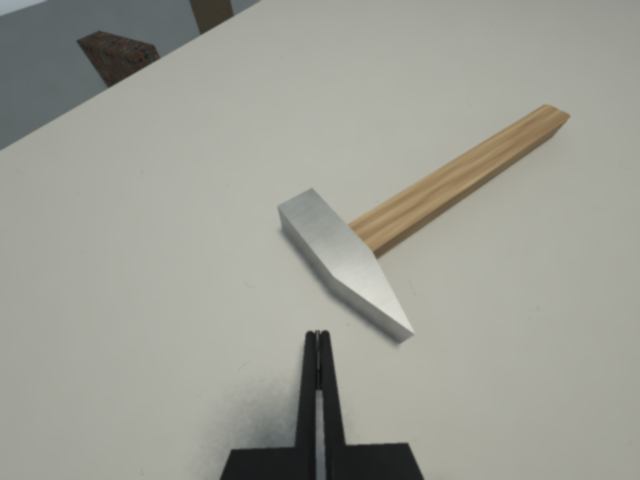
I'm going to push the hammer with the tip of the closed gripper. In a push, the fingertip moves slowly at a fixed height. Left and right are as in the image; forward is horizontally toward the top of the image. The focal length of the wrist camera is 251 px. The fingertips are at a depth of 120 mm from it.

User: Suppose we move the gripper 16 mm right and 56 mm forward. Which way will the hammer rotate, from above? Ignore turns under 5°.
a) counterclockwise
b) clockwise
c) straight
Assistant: c

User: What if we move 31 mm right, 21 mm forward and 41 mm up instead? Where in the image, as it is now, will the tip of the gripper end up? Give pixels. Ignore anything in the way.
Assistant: (397, 268)
